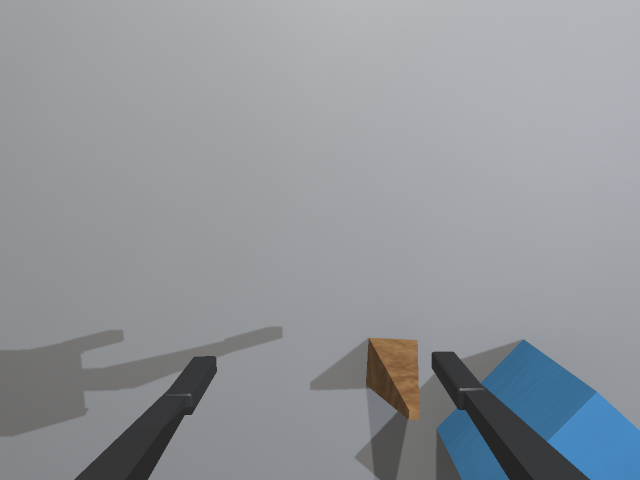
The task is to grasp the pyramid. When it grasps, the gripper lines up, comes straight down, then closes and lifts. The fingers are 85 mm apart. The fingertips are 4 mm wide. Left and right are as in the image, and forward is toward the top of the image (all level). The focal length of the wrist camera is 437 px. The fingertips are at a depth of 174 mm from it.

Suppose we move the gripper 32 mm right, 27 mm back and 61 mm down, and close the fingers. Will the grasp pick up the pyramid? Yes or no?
No
